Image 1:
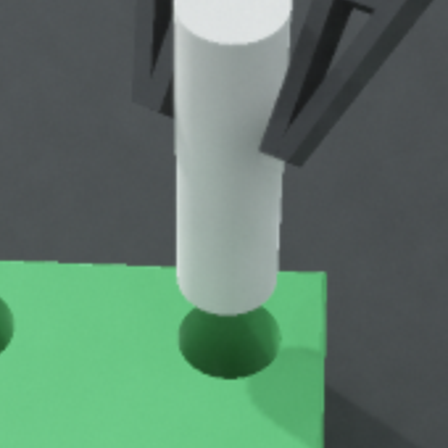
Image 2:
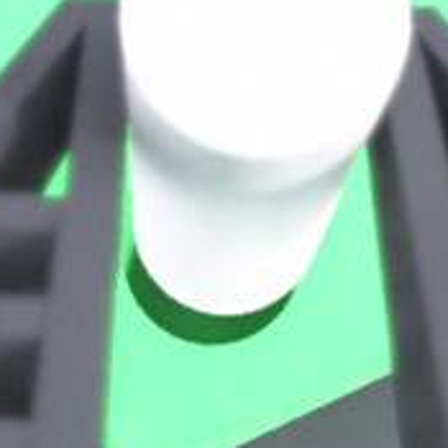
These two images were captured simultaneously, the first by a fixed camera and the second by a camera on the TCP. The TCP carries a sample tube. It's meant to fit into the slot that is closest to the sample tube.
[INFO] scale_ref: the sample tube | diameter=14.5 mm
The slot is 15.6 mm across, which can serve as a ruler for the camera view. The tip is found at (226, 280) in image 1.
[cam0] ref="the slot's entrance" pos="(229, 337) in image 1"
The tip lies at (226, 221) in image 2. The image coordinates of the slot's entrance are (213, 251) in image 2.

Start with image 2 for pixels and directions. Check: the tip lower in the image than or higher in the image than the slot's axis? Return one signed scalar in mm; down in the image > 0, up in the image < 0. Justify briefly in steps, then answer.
Tip at (226, 221), slot at (213, 251)
Gap along the axis ≈ 12.9 mm
Pushed straight in, it lands at (220, 251)
Its miss has a component of 0.0 px down in the image
Scale that way ≈ 11.83 px/mm
Offset = 0.0 / 11.83 = 0.0 mm
So: 0.0

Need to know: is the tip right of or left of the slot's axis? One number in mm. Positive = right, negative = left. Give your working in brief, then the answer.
Tip at (226, 221), slot at (213, 251)
Gap along the axis ≈ 12.9 mm
Pushed straight in, it lands at (220, 251)
Its miss has a component of 6.8 px right
Scale that way ≈ 11.62 px/mm
Offset = 6.8 / 11.62 = 0.6 mm
So: 0.6
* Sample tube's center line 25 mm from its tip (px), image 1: (229, 159)
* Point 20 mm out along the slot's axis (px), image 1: (231, 249)
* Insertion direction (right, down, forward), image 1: [0.00, 0.52, 0.85]
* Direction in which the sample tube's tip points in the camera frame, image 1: [0.00, 0.52, 0.85]
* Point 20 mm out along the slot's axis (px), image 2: (222, 202)
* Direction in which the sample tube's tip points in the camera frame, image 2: [-0.08, 0.41, 0.91]
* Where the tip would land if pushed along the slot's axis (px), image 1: (225, 336)

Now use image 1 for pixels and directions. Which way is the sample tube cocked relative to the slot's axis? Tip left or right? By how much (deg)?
0°

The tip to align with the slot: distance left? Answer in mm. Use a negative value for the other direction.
-0.5
